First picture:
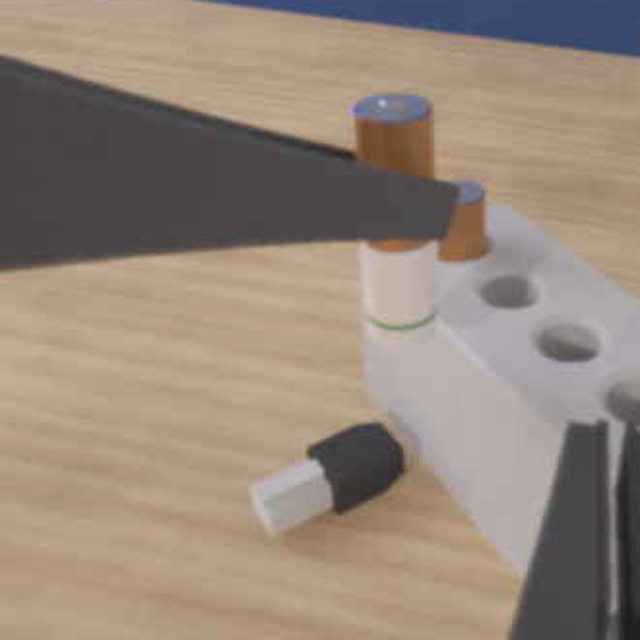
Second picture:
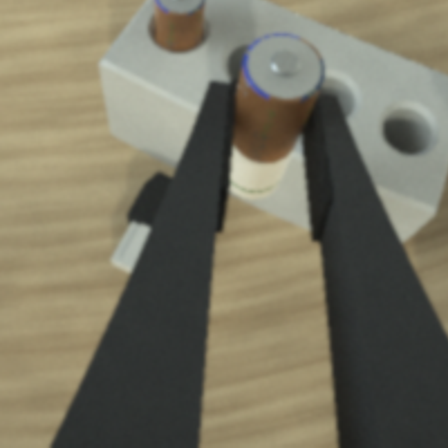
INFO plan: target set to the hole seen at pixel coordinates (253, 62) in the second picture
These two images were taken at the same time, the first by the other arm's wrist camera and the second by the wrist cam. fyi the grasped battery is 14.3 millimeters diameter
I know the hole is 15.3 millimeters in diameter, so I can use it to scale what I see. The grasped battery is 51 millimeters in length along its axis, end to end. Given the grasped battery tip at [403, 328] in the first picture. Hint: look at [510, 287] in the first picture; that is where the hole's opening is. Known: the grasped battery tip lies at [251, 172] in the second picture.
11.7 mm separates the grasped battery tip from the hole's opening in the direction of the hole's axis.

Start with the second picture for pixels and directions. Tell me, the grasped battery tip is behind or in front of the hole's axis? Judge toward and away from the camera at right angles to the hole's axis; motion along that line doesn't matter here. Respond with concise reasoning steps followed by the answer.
The second picture: bottom at [251, 172], hole at [253, 62]
The first picture: bottom at [403, 328], hole at [510, 287]
Let g be the gap along the axis, d the offset away from the second picture's camera, and s the offset to the right in the second picture
s ≈ 6.6 mm
In the second picture it looks -26.5 mm out along the axis: 0.55 g + 0.84 d - 0.03 s = -26.5
In the first picture it looks -8.7 mm out along the axis: 0.83 g + 0.41 d - 0.38 s = -8.7
Solving: g = 11.8 mm, d = -39.1 mm
Answer: In front
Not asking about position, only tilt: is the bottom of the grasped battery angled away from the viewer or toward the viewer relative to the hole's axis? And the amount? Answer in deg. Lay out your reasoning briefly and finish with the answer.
If it were straight, the grasped battery would be seen about 23° from end-on
It's seen about 23° from end-on
Its upper end leans 23 - 23 = 0°
Answer: 0°
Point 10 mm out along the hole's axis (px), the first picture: [511, 253]
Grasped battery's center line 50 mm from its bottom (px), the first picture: [393, 106]
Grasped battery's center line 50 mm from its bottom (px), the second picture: [284, 65]
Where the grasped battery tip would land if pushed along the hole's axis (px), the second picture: [246, 188]
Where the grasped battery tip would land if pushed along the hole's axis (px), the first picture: [405, 373]
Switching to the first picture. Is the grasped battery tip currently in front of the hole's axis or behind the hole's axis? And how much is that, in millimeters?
In front, 31.7 mm
